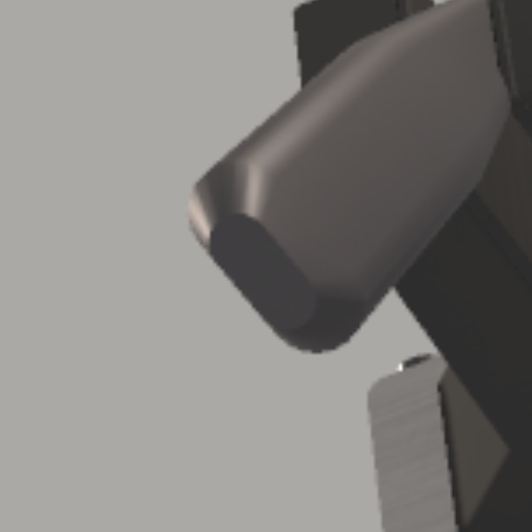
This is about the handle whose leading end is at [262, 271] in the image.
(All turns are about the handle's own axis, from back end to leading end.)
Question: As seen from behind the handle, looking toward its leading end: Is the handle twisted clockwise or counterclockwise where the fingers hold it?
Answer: clockwise

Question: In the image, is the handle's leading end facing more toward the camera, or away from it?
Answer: toward

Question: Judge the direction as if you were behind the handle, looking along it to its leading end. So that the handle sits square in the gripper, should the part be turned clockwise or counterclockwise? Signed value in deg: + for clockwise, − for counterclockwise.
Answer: -17

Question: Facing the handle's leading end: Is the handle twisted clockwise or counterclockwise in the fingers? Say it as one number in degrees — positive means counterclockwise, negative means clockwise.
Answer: 17
